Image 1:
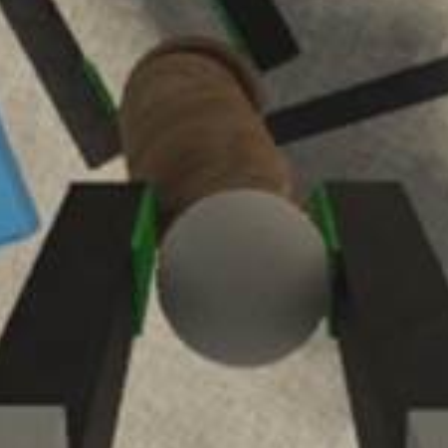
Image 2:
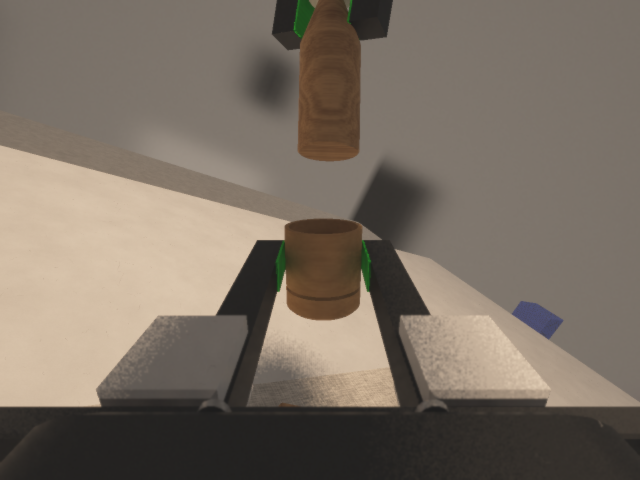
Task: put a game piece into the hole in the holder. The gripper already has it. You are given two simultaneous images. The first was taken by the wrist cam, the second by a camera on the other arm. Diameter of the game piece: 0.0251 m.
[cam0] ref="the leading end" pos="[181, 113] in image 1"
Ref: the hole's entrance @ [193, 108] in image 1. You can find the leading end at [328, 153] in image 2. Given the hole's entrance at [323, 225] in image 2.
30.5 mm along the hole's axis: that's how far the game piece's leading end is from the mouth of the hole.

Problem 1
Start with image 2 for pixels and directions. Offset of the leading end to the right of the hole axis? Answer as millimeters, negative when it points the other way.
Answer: 2.1
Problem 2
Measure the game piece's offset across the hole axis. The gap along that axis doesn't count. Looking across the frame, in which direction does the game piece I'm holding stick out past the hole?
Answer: To the right.
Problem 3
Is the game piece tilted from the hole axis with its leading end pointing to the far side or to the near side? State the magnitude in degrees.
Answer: near side, 17°
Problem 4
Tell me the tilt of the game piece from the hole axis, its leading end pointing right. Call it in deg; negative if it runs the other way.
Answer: -1
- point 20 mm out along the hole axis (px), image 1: [192, 111]
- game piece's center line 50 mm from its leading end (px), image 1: [218, 211]
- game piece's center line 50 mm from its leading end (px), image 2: [330, 33]
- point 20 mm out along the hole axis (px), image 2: [323, 179]
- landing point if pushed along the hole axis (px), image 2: [328, 226]
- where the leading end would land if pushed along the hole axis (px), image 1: [183, 109]
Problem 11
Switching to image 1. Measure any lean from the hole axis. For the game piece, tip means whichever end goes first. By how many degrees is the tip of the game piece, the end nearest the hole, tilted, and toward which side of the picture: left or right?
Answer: 7° to the left
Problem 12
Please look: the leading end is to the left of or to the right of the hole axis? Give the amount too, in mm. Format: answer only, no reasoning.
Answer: left, 2.3 mm
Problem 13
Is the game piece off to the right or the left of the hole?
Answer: It's off to the left.
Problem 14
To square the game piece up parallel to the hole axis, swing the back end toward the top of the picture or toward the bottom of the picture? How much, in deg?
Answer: up, 15°
